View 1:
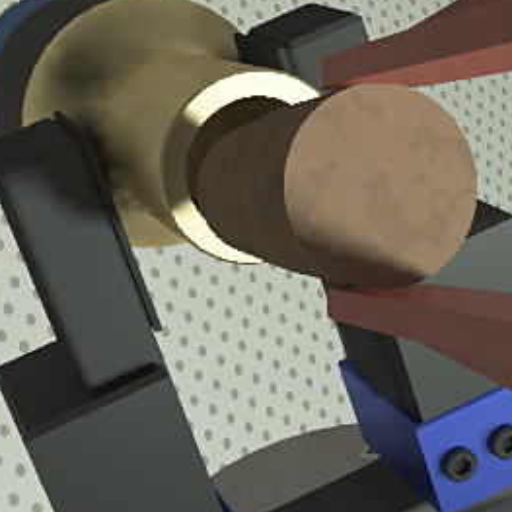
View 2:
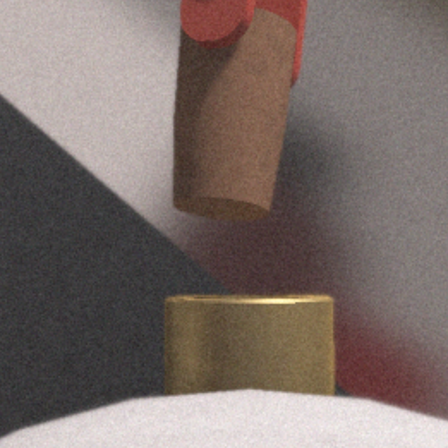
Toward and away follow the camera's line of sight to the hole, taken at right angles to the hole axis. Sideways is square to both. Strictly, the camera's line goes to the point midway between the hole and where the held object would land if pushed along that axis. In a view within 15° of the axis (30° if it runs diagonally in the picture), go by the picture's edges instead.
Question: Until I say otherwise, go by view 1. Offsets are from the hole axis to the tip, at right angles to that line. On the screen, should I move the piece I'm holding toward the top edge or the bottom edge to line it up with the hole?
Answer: top
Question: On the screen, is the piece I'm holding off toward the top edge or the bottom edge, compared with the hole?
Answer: bottom
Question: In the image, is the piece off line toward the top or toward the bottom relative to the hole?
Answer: Toward the bottom
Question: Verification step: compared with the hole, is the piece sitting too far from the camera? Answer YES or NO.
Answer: NO
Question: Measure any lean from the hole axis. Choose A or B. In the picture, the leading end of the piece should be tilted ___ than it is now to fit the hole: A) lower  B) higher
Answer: B
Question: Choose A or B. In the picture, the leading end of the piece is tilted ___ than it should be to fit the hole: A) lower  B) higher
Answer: A
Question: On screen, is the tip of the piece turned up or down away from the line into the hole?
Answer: down
